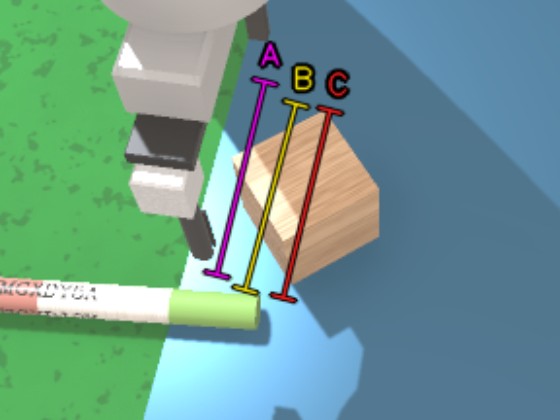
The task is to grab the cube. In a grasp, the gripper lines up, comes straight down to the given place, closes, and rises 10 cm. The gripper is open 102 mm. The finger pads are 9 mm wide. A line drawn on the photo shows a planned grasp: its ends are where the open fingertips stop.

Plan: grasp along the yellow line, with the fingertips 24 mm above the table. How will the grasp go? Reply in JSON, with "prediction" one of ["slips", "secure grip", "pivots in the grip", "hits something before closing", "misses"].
{"prediction": "slips"}
